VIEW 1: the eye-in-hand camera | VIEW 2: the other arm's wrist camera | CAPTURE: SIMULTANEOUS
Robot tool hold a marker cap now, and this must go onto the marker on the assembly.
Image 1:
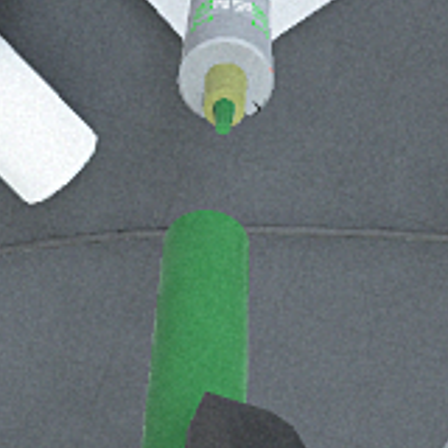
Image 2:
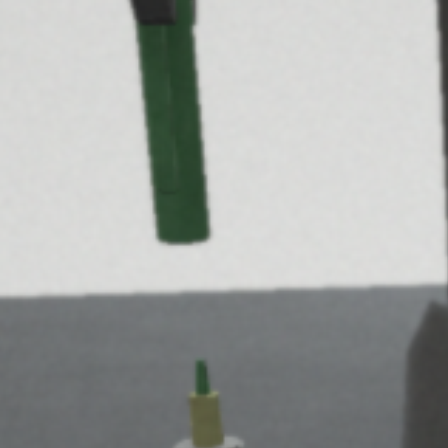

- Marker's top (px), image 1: (223, 128)
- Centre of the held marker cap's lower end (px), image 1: (206, 243)
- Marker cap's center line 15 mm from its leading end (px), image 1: (201, 325)
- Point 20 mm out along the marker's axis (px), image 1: (219, 197)
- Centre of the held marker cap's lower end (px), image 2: (184, 239)
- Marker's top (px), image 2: (199, 359)
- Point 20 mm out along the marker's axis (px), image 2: (189, 254)
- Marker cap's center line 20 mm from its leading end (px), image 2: (173, 126)
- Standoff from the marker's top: 23.3 mm
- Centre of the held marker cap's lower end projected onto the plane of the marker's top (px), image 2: (196, 364)
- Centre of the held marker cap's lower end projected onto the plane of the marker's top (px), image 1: (212, 158)
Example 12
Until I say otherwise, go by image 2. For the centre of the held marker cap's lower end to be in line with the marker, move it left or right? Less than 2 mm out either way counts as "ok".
ok
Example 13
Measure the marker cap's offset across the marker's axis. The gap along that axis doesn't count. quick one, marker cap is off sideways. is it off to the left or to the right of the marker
to the left
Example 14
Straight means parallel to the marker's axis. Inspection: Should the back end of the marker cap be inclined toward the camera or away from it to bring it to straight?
The back end should be inclined 5° away from the camera.
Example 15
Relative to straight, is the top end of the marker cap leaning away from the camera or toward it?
It leans 5 degrees toward the camera.
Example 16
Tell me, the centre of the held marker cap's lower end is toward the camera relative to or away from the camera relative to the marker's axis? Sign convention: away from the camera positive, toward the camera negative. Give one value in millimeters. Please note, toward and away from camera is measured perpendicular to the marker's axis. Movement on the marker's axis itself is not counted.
-4.6
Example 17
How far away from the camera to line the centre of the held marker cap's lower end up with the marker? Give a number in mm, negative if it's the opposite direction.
4.6
